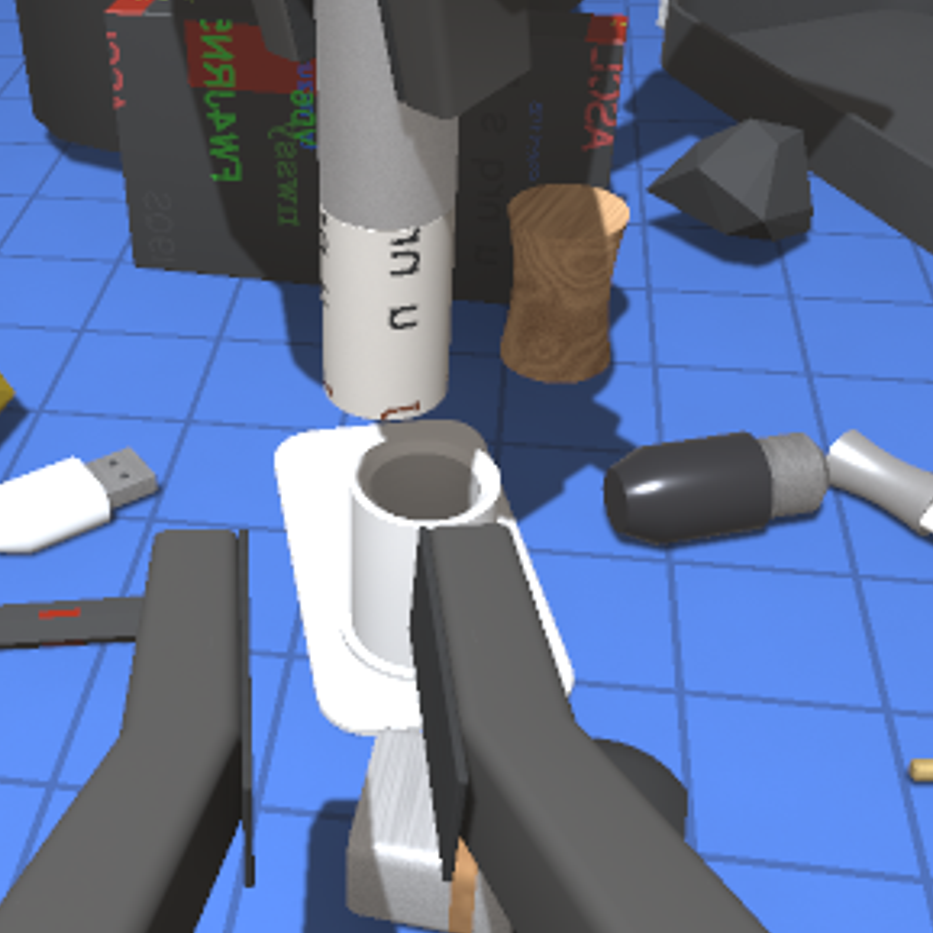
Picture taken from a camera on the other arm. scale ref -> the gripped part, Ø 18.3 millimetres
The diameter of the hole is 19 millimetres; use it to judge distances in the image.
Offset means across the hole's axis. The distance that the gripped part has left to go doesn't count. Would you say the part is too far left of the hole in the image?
Yes
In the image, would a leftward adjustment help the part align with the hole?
No
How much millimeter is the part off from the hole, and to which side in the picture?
6.5 mm to the left
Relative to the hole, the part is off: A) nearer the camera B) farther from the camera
A
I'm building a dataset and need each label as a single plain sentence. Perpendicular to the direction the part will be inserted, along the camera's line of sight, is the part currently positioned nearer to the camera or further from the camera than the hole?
It is positioned nearer to the camera.
